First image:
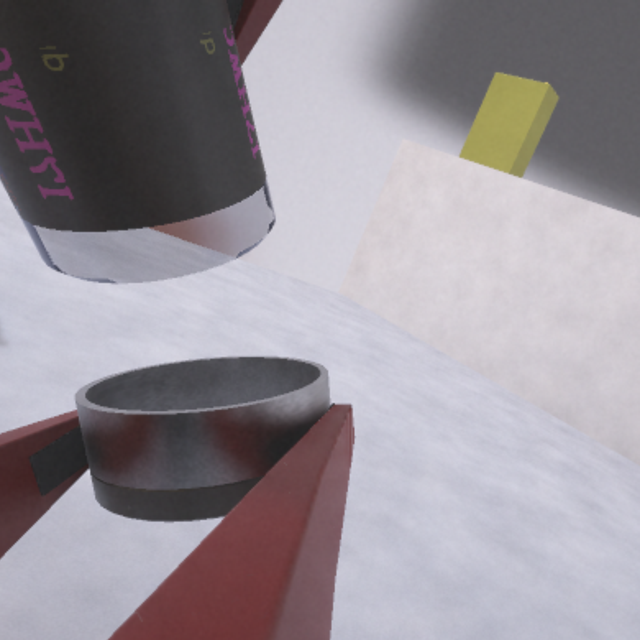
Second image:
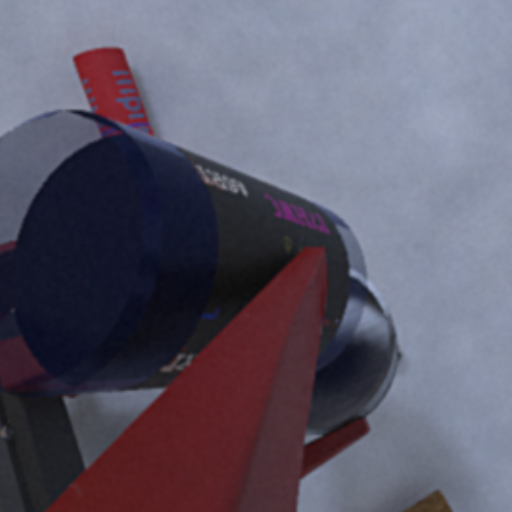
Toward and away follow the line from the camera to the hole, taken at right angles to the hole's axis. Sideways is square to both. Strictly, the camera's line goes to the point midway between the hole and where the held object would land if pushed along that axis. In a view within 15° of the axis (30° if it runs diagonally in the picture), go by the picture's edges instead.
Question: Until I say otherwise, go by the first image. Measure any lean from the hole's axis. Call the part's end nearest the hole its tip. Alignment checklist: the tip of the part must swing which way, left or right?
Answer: left
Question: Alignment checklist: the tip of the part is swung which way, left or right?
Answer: right
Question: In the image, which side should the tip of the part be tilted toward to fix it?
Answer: Left
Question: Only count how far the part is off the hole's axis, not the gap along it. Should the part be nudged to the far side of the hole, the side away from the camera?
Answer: No
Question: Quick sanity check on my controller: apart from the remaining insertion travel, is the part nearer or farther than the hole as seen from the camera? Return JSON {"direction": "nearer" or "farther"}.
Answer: {"direction": "farther"}
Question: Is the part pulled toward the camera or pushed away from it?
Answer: pushed
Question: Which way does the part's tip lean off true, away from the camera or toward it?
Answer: Away
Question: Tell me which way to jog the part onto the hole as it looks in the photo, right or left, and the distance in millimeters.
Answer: Right, 5.1 millimeters
